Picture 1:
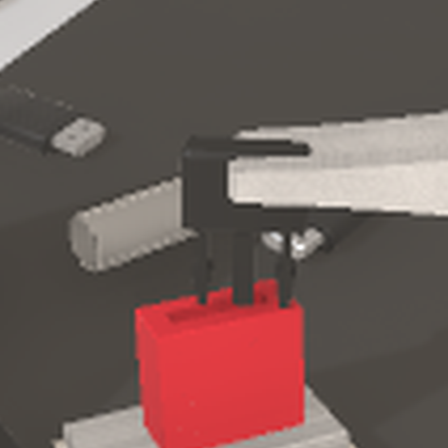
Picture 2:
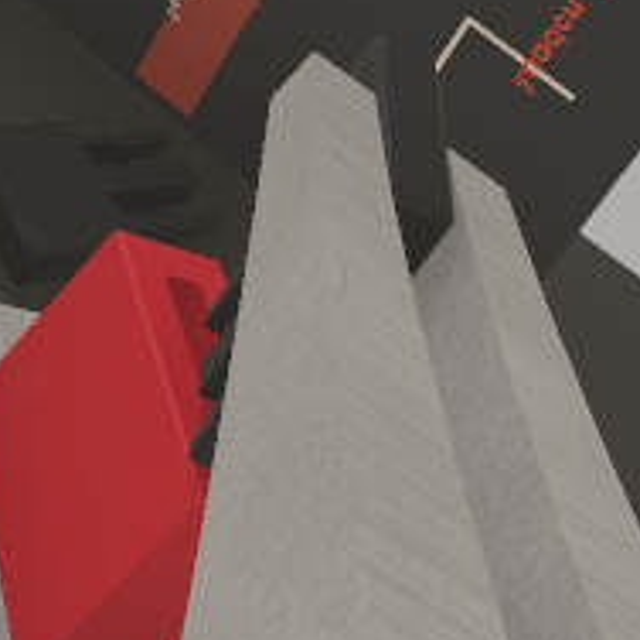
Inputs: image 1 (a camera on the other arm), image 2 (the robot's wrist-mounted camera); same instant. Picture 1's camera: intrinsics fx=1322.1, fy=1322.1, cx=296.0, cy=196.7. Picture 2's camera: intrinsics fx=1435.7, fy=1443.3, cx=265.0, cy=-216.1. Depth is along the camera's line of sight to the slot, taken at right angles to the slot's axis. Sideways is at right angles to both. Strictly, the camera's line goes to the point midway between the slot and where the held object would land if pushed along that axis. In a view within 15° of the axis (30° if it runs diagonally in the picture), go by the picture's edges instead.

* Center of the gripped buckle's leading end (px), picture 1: (243,300)
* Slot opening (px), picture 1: (217,307)
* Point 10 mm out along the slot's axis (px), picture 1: (215,264)
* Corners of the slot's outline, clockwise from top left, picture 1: (164,313), (261,291), (270,301), (172,323)
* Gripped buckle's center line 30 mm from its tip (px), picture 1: (245,176)
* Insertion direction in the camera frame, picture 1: [0.03, 0.92, 0.39]
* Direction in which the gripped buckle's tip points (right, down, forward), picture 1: [-0.04, 0.85, 0.52]
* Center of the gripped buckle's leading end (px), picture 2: (218,391)
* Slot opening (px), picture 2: (211,364)
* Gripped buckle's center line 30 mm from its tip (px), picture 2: (375,172)
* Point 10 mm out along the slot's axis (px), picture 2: (272,299)
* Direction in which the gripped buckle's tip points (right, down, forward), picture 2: [-0.49, 0.81, 0.33]
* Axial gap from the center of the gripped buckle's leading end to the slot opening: 2 mm
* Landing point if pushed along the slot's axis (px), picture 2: (208,401)
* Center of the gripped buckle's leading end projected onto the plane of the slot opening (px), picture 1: (243,307)
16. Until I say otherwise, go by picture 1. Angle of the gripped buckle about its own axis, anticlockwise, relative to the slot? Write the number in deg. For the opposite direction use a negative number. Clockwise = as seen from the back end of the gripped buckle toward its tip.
-25
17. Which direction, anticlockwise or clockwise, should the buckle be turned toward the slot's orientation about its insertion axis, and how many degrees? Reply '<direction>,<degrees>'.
anticlockwise,25
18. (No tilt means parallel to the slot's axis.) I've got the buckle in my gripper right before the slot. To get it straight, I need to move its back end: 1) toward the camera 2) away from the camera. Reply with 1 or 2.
2
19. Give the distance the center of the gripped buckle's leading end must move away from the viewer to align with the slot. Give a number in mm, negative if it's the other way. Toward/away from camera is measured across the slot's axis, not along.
1
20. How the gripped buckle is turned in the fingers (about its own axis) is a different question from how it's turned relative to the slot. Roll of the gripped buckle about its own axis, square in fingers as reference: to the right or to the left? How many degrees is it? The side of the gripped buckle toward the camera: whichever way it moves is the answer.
0°
